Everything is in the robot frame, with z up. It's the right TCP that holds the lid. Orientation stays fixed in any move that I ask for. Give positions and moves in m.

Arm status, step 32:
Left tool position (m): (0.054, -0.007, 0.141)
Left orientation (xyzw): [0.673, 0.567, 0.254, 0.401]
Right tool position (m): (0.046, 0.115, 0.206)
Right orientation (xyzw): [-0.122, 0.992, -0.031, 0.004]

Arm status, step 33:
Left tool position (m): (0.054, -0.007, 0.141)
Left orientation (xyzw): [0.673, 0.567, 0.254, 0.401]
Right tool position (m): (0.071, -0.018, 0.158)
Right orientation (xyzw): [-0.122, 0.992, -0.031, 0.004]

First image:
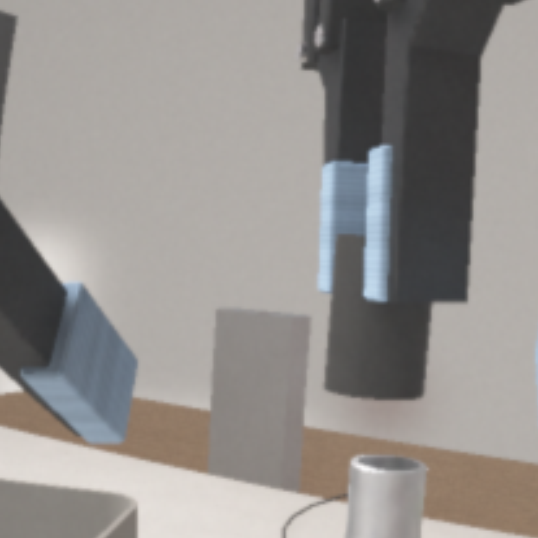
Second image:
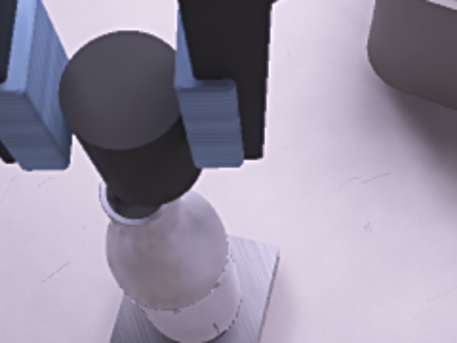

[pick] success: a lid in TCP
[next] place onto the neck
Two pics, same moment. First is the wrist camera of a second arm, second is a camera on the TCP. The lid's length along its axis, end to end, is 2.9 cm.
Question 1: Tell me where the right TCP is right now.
(0.071, -0.018, 0.158)

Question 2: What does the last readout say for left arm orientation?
[0.673, 0.567, 0.254, 0.401]

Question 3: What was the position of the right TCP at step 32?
(0.046, 0.115, 0.206)

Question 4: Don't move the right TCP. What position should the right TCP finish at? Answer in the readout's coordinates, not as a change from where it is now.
(0.071, -0.018, 0.158)
